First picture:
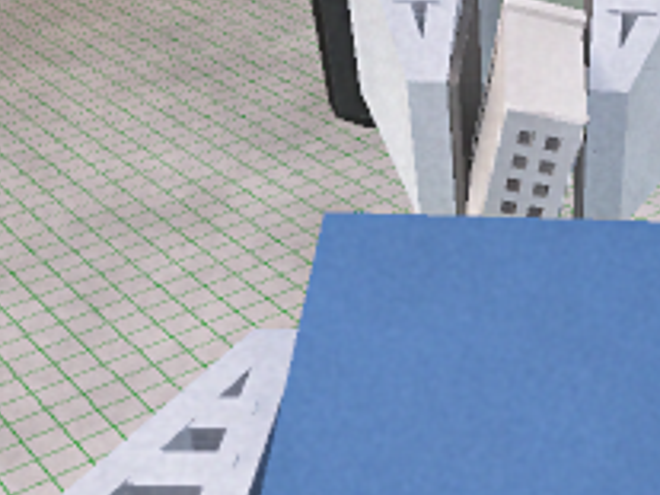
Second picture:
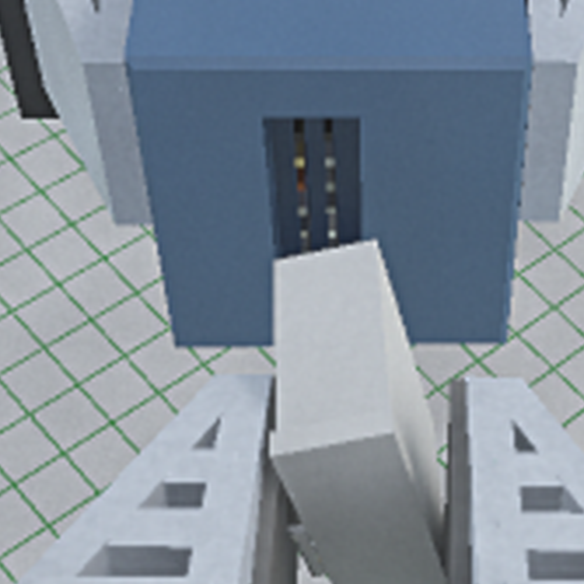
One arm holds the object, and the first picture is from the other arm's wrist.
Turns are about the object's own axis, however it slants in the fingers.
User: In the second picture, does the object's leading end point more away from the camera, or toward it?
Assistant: Away

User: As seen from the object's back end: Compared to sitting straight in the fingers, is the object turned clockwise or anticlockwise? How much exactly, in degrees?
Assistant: Anticlockwise, 13°
